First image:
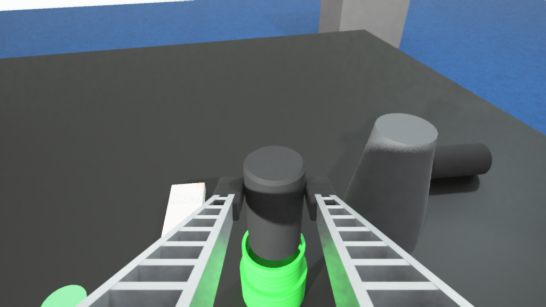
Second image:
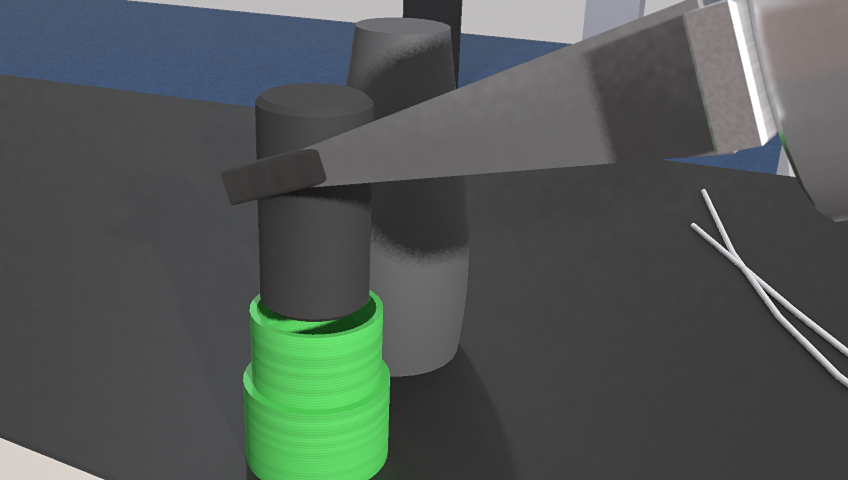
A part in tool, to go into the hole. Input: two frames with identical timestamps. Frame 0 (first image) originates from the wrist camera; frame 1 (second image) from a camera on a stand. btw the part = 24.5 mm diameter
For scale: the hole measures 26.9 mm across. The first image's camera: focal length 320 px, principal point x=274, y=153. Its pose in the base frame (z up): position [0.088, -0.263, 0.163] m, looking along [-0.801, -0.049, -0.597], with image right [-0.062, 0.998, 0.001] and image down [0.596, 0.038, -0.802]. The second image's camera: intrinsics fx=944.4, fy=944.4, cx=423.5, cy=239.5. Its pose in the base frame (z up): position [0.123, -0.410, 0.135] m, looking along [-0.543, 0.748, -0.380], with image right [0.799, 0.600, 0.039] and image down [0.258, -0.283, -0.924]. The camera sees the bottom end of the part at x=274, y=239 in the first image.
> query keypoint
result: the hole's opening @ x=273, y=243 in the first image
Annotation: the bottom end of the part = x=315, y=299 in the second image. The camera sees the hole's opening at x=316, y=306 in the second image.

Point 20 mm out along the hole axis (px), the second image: x=316, y=224

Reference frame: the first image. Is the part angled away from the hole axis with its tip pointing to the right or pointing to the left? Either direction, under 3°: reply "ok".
ok
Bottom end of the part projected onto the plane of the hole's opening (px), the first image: x=274, y=241
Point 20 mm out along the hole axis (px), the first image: x=273, y=214

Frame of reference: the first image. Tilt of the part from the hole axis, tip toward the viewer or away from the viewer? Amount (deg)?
0°

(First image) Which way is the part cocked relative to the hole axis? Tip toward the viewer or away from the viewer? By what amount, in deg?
0°
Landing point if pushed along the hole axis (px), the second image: x=315, y=304
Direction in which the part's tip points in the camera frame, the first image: [0.00, 0.80, 0.60]

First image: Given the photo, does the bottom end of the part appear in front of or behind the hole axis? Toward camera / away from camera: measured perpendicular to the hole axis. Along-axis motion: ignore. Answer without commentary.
Behind
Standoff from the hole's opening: 1 mm

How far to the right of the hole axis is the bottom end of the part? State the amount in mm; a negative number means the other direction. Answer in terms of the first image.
0

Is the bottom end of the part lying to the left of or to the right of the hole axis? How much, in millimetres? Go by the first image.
0 mm
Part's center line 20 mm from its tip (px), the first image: x=274, y=210
